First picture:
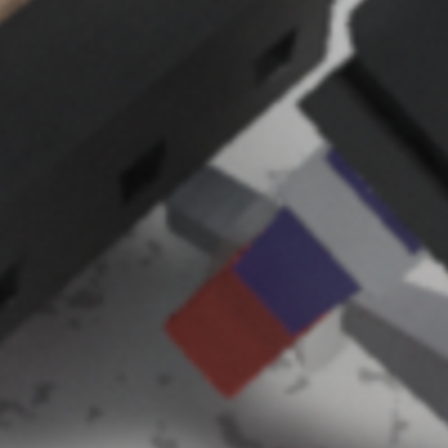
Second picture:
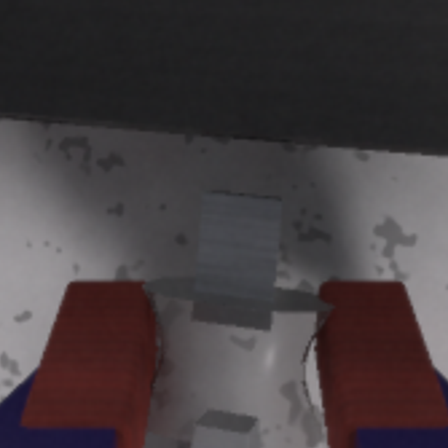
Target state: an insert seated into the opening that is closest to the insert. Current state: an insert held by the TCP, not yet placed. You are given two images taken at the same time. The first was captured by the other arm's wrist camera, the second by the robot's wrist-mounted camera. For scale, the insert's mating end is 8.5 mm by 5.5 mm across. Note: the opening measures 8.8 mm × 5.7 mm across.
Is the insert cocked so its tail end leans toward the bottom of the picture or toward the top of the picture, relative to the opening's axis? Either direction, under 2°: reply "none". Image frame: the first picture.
none
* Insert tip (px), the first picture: (184, 197)
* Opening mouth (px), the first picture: (143, 172)
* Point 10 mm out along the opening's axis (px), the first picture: (210, 213)
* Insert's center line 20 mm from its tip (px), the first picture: (324, 280)
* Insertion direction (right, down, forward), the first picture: [-0.76, -0.47, 0.45]
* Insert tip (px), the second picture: (248, 195)
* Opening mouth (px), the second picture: (254, 138)
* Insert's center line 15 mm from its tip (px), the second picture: (235, 333)
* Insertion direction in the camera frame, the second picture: [0.09, -1.00, 0.00]
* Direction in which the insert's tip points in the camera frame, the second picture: [0.09, -1.00, 0.01]
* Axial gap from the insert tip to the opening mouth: 6.2 mm
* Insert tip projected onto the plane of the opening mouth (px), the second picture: (253, 138)
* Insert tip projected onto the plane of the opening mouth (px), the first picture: (142, 173)
